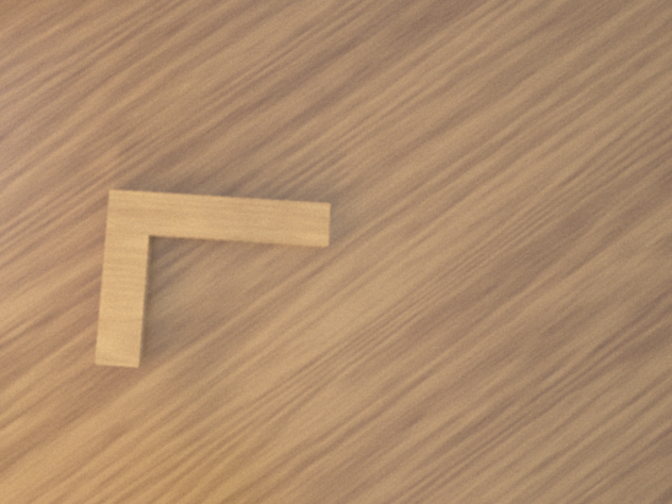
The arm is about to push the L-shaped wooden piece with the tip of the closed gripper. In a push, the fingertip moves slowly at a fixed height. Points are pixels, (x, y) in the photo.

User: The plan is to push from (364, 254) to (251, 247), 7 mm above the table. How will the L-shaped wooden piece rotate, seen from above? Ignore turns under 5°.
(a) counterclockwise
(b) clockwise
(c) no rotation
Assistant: c
